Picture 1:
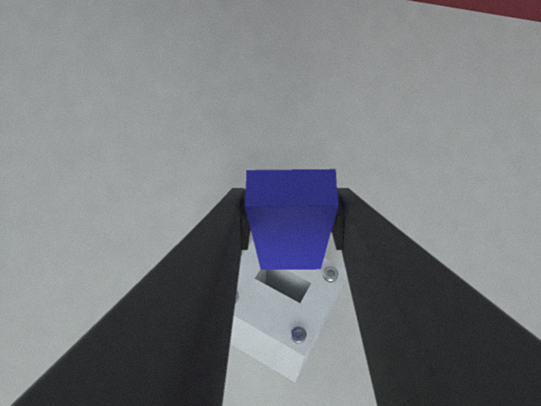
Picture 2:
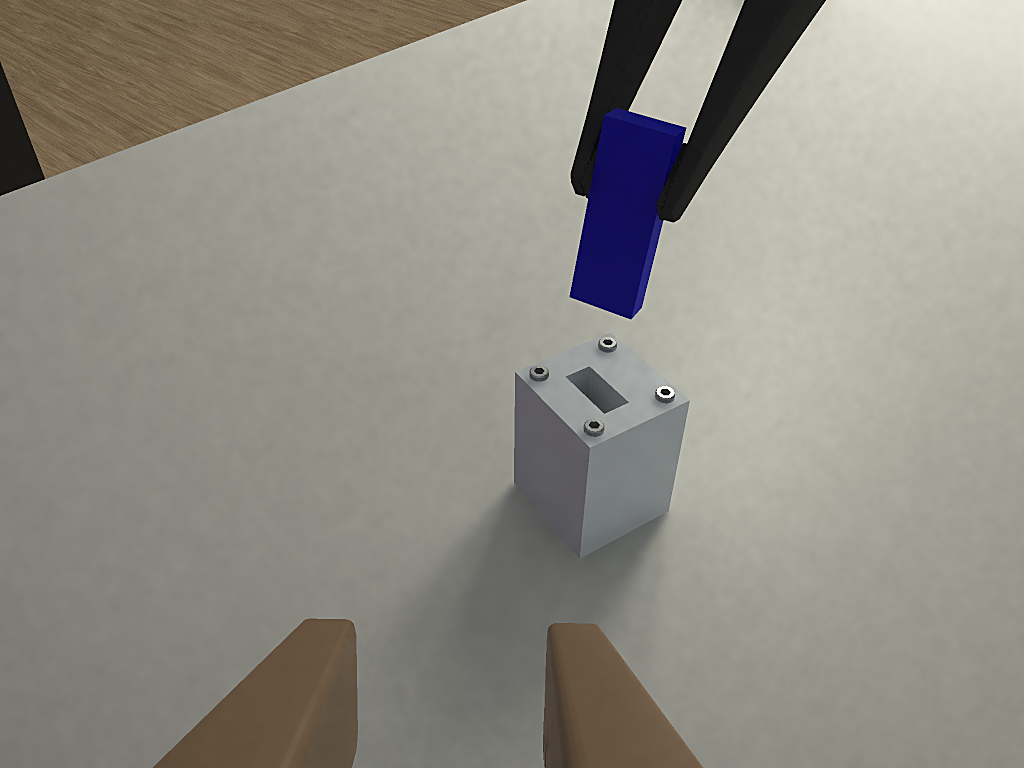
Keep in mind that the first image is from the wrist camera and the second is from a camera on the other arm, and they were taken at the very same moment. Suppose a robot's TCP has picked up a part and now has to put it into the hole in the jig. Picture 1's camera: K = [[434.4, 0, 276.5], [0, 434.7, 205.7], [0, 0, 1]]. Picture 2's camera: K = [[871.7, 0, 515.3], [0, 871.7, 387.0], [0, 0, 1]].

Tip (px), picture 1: (290, 256)
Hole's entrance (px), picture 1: (282, 280)
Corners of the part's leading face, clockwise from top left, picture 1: (260, 244), (319, 243), (320, 269), (260, 270)
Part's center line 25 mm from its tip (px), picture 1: (290, 231)
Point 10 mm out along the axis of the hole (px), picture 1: (284, 270)
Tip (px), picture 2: (605, 302)
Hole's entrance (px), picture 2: (596, 389)
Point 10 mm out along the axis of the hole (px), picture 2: (599, 364)
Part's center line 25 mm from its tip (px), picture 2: (622, 224)
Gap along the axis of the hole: 30.5 mm
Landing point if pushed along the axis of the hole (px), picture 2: (598, 381)
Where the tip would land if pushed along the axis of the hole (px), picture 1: (286, 290)
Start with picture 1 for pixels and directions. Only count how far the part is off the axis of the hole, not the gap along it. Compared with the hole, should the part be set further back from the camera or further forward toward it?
Further back
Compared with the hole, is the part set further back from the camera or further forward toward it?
Further forward
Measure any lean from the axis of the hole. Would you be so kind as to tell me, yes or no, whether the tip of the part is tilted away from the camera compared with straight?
Yes
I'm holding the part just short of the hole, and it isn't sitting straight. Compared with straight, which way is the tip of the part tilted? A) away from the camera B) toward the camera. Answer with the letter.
A
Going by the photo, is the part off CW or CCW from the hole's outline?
It's off 29° CCW.
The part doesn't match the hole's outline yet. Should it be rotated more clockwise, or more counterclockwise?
It should be rotated more clockwise.
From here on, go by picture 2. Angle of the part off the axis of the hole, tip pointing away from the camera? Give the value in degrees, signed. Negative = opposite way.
-7
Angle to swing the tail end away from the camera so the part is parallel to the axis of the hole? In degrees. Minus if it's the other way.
-7
